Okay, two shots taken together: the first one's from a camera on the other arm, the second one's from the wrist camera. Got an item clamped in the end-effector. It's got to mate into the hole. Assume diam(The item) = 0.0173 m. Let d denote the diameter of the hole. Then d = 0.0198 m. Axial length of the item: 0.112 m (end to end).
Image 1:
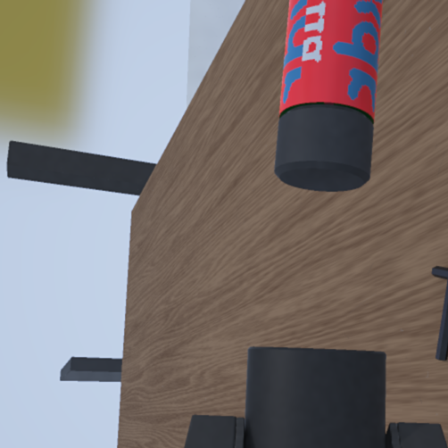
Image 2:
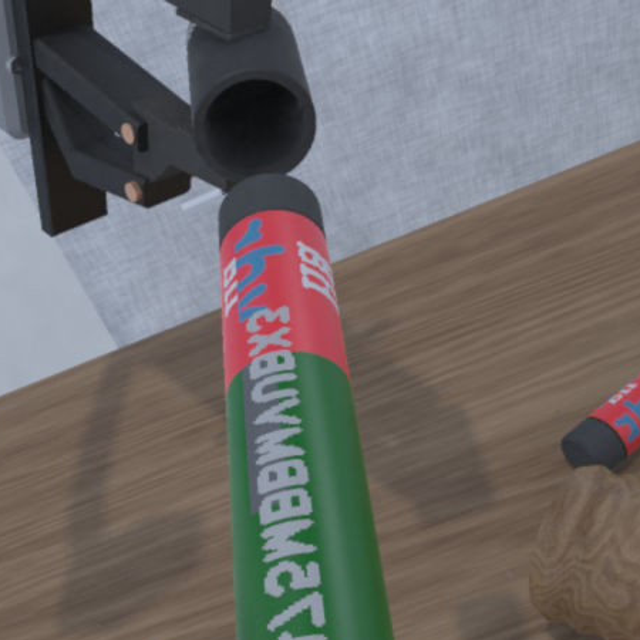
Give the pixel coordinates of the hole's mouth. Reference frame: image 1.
(316, 349)
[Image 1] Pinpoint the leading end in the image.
(321, 180)
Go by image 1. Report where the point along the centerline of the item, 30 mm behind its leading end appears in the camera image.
(334, 24)
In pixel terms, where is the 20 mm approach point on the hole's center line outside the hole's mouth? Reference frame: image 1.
(319, 235)
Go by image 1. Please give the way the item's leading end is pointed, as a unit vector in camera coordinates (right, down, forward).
[-0.09, 0.99, -0.12]
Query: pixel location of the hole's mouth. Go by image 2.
(255, 129)
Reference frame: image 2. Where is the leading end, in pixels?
(269, 215)
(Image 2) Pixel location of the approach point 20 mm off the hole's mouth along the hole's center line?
(264, 183)
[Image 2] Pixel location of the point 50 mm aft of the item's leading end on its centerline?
(293, 436)
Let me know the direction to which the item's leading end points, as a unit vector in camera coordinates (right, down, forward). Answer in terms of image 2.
[-0.05, -0.73, 0.68]
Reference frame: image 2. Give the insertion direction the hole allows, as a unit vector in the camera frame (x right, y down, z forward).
[-0.08, -0.70, 0.71]
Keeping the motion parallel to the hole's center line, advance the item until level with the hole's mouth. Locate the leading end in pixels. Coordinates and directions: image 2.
(254, 129)
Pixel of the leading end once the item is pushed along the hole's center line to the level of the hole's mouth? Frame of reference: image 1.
(316, 349)
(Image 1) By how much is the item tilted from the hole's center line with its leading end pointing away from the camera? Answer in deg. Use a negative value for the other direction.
1
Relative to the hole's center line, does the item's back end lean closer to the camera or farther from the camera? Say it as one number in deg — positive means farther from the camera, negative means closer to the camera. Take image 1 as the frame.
-1
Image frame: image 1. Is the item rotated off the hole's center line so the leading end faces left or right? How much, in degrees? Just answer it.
Left, 3 degrees
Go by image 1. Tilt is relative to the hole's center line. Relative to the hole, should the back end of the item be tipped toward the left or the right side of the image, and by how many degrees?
Toward the left side, 3 degrees
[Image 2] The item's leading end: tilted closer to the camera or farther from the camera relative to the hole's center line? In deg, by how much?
Closer, 2 degrees
